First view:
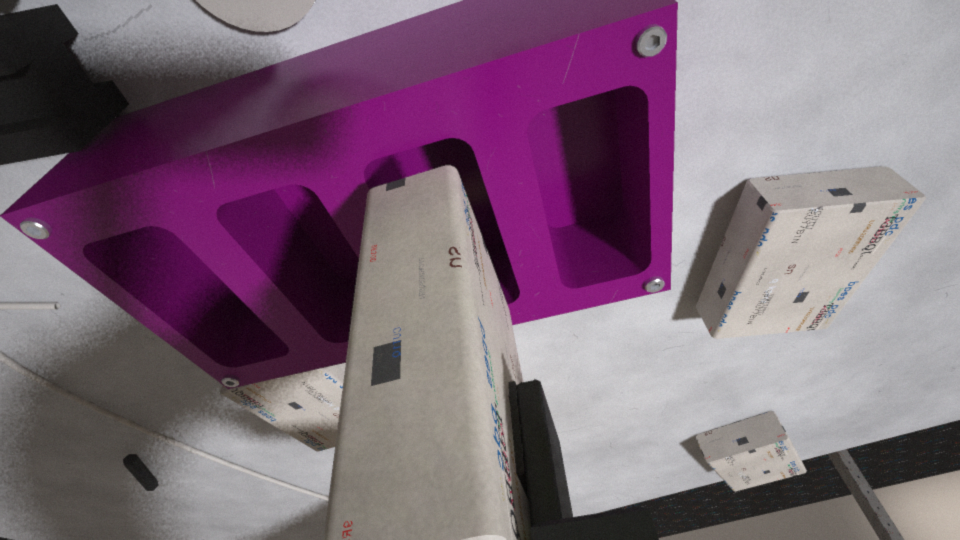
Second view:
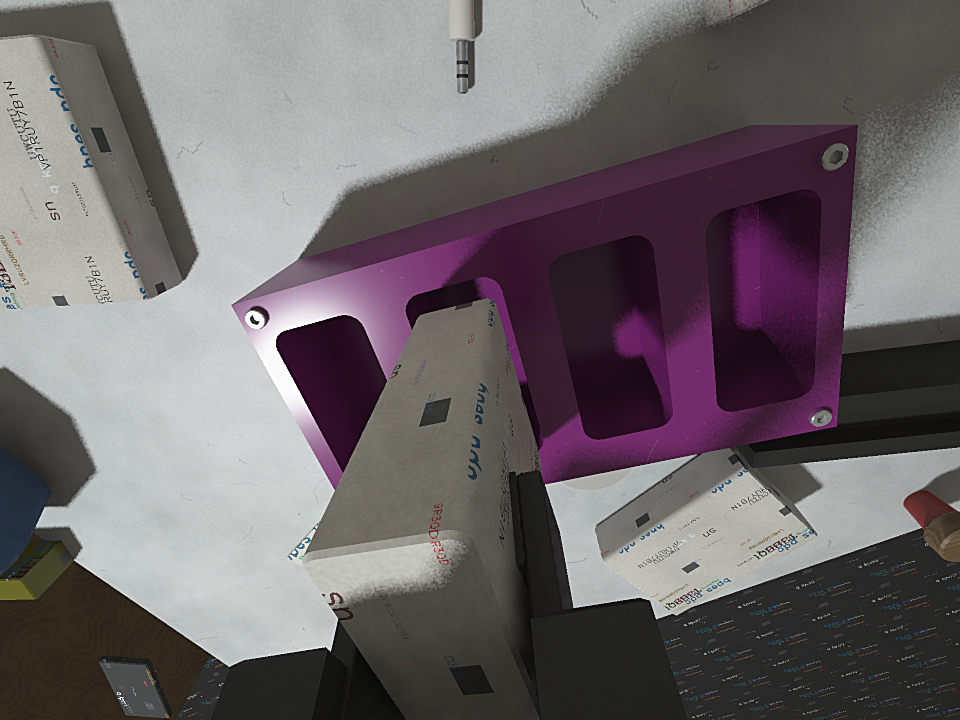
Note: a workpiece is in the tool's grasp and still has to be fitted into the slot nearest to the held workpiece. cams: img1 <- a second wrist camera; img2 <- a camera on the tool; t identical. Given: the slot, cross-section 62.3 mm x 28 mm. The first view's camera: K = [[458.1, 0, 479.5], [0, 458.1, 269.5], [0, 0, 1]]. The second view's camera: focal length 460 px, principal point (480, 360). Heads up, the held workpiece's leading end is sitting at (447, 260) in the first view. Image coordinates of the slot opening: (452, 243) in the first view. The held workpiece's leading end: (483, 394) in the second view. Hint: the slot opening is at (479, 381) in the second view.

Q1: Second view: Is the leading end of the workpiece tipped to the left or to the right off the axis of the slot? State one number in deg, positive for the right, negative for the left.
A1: 2

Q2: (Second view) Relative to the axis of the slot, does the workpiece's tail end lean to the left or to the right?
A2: Left

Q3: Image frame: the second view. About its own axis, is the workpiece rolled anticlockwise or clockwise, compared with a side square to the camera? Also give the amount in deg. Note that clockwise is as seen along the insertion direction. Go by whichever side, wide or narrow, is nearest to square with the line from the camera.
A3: 21° anticlockwise

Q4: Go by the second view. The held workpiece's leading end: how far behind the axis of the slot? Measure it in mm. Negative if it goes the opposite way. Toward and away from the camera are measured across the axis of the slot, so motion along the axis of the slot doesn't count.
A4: 0.2
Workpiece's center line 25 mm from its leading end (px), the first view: (453, 332)
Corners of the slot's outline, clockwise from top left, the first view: (356, 164), (467, 132), (523, 301), (441, 319)
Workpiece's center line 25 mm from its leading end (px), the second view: (476, 449)
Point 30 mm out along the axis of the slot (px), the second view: (475, 441)
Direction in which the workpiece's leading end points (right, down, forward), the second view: [0.07, -0.47, 0.88]
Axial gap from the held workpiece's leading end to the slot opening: 7.1 mm
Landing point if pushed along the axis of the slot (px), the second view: (483, 381)
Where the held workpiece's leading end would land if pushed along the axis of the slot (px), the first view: (447, 242)
